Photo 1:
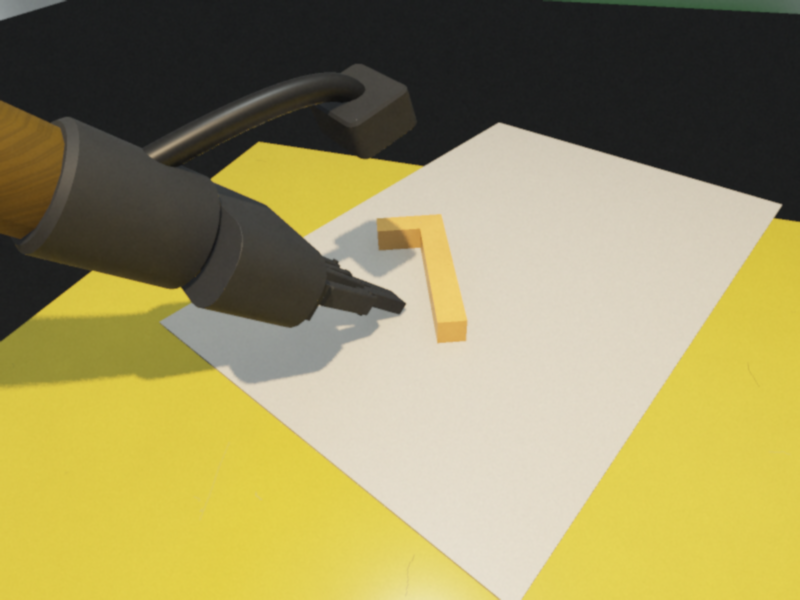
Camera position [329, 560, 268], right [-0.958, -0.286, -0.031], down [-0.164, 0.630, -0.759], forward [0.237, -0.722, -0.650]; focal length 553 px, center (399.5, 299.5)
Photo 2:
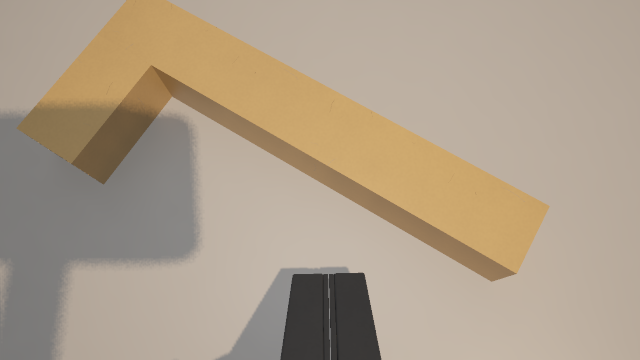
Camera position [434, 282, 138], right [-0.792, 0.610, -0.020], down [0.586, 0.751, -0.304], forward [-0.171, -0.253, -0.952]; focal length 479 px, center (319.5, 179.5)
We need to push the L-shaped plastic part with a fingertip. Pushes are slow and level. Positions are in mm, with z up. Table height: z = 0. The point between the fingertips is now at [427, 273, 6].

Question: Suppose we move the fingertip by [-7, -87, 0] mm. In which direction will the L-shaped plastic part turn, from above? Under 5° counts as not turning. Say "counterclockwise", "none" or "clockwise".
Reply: clockwise

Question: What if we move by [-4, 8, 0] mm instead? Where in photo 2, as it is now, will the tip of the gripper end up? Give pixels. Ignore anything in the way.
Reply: [360, 301]
